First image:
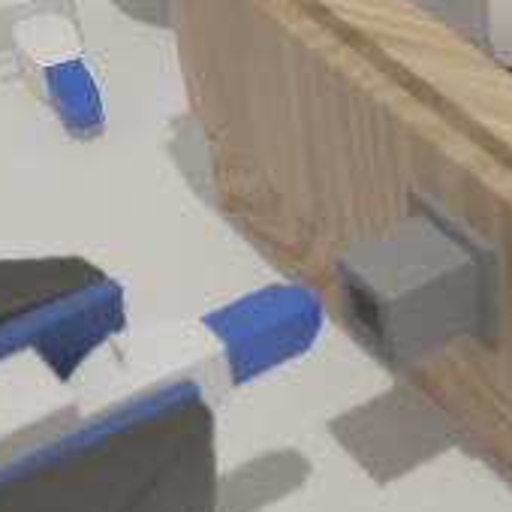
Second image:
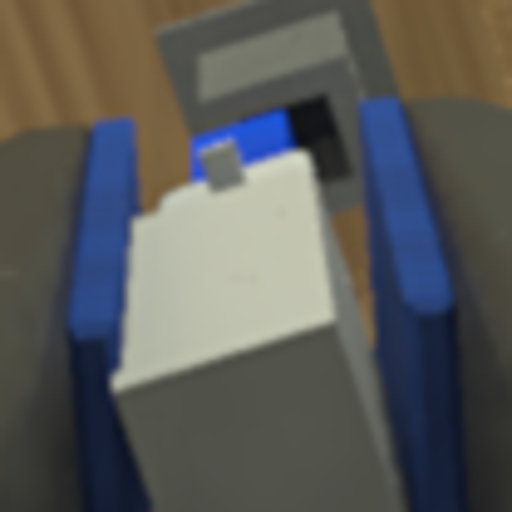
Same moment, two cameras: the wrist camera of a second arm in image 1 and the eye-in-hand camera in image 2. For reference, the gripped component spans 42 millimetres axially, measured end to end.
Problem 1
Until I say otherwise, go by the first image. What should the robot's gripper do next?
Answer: Shift the gripped component 3 mm toward the bottom of the picture. Then guide it straight in.

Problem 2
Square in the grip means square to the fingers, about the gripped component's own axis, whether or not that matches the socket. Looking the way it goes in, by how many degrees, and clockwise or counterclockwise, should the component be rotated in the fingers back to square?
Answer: It should be rotated 14.2° clockwise back to square.

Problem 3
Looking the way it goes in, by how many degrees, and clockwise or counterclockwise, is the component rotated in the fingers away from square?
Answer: It's rotated 14.2° counterclockwise away from square.

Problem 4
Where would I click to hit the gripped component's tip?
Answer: (314, 305)

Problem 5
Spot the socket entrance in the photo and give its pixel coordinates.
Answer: (365, 313)

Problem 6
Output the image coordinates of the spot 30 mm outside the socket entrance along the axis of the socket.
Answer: (58, 468)

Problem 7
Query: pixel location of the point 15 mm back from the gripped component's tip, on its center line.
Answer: (163, 379)

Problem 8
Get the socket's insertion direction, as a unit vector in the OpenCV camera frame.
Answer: [0.76, -0.44, 0.48]

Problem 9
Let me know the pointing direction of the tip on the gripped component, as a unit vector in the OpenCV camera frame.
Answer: [0.76, -0.44, 0.48]

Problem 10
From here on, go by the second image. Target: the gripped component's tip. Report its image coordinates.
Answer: (251, 154)

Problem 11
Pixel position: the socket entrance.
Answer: (296, 148)

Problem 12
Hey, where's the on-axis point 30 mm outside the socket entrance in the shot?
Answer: (326, 365)

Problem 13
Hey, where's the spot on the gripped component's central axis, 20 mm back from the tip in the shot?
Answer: (261, 292)

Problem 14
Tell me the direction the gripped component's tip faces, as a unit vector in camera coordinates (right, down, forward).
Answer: [-0.02, -0.16, 0.99]

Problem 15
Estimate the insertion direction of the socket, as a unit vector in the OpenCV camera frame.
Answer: [-0.02, -0.16, 0.99]

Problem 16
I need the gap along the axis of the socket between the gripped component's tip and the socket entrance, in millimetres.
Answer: 4 mm

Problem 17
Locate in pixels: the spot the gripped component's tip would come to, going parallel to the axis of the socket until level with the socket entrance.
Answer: (249, 132)

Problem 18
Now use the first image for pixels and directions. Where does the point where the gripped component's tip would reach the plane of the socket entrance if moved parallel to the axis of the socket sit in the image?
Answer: (350, 287)
